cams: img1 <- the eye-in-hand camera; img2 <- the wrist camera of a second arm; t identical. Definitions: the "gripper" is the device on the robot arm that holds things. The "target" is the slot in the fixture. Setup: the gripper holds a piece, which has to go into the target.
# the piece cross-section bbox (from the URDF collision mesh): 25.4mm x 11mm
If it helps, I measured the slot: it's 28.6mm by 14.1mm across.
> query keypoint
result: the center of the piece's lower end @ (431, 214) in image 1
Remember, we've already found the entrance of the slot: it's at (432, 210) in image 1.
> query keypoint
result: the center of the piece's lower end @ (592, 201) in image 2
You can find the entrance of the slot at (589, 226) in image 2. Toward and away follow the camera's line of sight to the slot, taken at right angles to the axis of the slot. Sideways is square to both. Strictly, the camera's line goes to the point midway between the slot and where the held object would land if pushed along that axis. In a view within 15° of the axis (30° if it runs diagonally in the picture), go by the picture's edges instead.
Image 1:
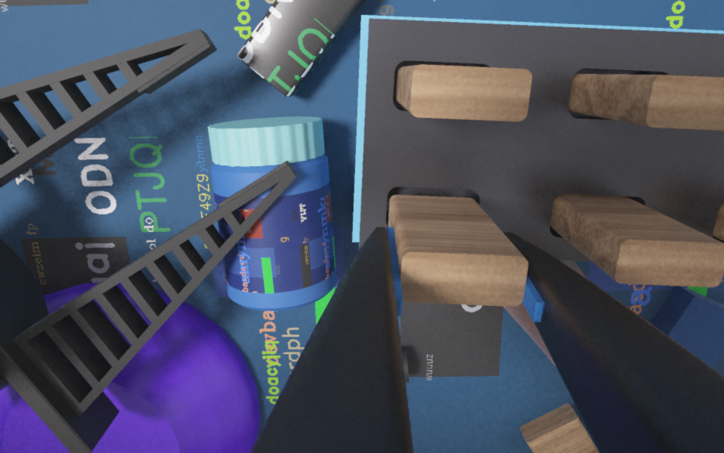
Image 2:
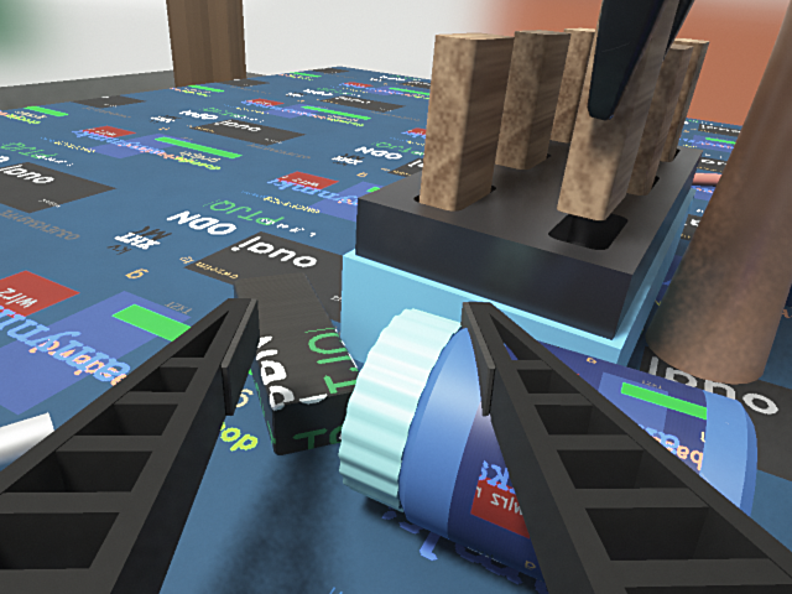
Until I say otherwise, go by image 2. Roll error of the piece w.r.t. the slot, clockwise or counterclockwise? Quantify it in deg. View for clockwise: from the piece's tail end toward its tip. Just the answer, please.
0 degrees

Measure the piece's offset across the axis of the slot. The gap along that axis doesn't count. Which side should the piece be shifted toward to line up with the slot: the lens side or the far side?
the far side

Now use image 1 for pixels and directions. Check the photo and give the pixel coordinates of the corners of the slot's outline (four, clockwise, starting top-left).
(387, 186), (480, 190), (476, 234), (385, 230)

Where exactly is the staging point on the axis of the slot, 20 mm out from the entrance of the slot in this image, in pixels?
(442, 229)

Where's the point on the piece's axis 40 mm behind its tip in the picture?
(455, 262)

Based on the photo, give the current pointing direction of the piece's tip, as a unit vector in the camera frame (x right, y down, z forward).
[0.01, -0.28, 0.96]

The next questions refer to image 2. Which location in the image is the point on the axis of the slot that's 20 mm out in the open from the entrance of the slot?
(610, 145)

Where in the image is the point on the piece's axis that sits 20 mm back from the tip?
(613, 116)

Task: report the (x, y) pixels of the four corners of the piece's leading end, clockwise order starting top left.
(554, 210), (583, 185), (626, 194), (603, 221)

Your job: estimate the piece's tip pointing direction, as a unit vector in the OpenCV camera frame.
[-0.07, 0.88, 0.48]

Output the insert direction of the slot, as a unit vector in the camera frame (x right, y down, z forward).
[-0.07, 0.87, 0.48]

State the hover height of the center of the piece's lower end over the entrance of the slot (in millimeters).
6.6 mm

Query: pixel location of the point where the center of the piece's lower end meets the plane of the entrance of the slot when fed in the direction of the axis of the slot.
(586, 227)

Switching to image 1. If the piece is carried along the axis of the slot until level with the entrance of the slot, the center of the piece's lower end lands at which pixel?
(429, 208)

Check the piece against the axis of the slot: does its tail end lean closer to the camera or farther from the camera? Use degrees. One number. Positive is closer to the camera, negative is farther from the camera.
0
